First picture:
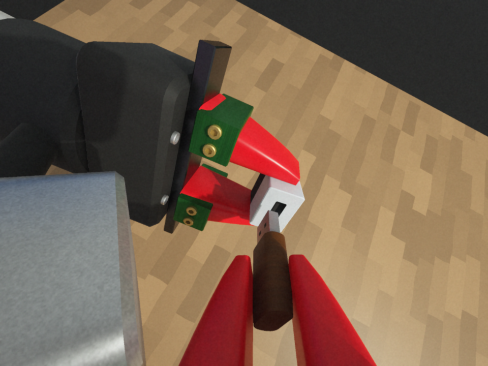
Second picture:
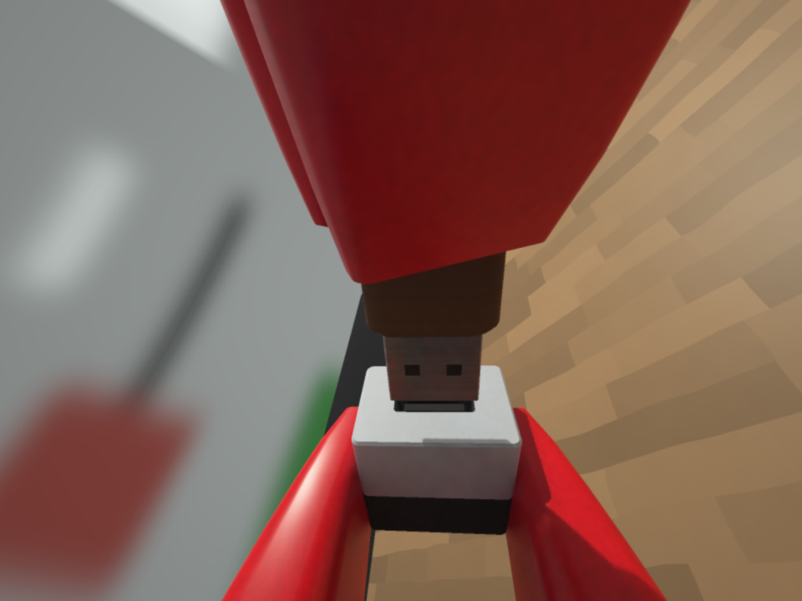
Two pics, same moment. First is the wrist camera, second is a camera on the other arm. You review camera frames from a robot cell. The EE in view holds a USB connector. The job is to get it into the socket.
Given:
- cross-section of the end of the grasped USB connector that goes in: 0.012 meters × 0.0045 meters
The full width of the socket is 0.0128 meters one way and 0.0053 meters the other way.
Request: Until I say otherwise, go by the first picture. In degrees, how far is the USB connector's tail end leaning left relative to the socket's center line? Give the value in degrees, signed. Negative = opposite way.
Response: 0
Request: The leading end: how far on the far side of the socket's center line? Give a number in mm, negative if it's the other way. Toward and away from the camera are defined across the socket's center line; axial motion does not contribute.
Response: -2.0
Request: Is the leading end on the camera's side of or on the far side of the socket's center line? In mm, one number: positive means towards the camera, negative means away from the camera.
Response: 2.0
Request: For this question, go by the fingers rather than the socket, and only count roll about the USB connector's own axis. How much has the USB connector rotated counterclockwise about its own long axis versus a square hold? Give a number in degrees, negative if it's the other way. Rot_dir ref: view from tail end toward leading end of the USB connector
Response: -26
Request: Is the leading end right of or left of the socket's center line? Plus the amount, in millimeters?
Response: Left, 3.9 mm
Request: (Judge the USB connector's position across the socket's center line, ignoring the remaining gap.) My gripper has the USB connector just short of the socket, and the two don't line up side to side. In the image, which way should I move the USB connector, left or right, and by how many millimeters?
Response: Right, 3.9 mm
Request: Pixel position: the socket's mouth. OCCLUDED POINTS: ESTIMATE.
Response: (275, 212)
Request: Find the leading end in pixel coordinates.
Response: (267, 220)
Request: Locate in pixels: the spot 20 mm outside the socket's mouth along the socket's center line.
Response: (279, 250)
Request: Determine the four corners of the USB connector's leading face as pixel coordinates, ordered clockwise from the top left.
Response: (268, 209), (278, 212), (266, 230), (256, 227)
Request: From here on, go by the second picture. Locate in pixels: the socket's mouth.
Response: (433, 399)
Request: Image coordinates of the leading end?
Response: (433, 389)
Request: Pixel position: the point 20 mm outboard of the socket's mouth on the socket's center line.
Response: (431, 291)
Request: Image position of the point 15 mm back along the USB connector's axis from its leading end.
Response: (431, 297)
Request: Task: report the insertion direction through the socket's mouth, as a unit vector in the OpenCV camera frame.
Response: [0.07, 0.87, 0.50]
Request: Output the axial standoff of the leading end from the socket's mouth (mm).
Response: 6.5 mm
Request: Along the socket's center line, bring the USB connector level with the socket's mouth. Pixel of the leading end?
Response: (434, 421)
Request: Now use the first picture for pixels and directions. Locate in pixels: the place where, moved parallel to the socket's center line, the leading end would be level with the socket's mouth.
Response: (266, 209)
